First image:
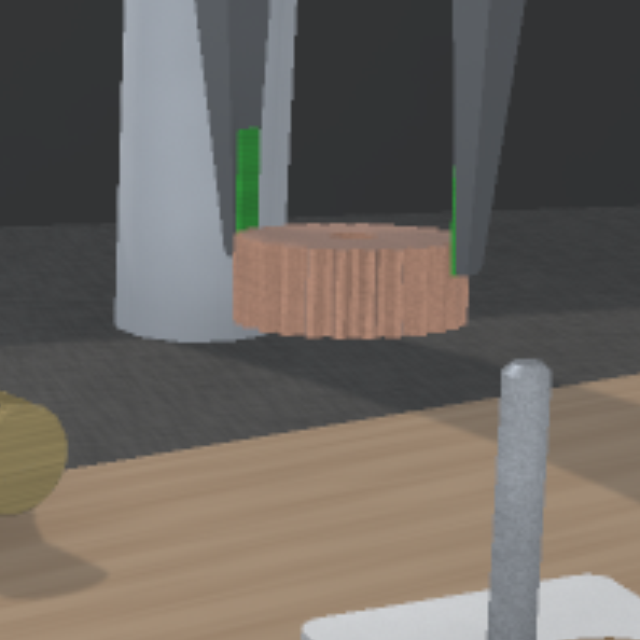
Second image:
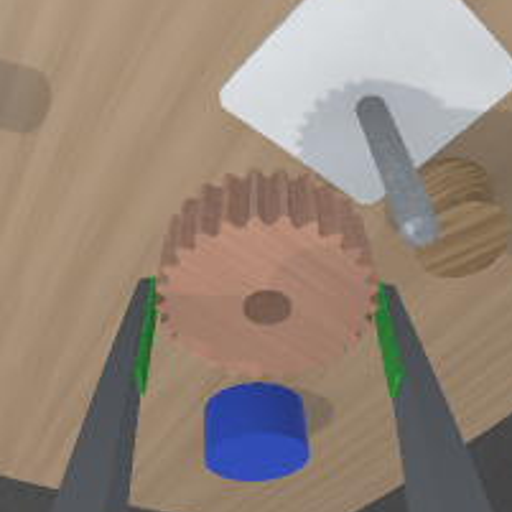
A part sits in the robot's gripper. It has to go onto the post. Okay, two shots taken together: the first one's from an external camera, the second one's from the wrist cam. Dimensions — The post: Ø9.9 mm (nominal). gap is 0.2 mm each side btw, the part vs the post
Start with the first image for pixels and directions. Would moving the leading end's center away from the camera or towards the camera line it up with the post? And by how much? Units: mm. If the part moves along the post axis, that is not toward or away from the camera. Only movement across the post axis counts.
towards, 13.9 mm

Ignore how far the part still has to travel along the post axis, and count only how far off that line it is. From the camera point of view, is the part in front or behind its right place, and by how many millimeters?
Behind, 13.9 mm

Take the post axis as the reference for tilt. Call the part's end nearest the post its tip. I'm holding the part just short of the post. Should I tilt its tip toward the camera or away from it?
Away from the camera.

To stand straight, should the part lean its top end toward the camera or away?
toward
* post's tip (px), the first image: (527, 362)
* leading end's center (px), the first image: (350, 319)
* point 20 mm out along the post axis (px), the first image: (533, 263)
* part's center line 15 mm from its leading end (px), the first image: (352, 246)
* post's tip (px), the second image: (422, 236)
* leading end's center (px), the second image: (266, 255)
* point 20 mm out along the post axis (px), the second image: (445, 297)
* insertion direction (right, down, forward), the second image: [-0.07, -0.75, 0.65]
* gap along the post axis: 3.8 mm
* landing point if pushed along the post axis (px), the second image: (264, 244)
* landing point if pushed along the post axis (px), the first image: (350, 338)

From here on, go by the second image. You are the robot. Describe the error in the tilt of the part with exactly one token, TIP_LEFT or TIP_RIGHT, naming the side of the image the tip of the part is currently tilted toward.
TIP_RIGHT

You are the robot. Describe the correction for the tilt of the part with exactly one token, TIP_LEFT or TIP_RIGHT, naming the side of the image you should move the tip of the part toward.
TIP_LEFT
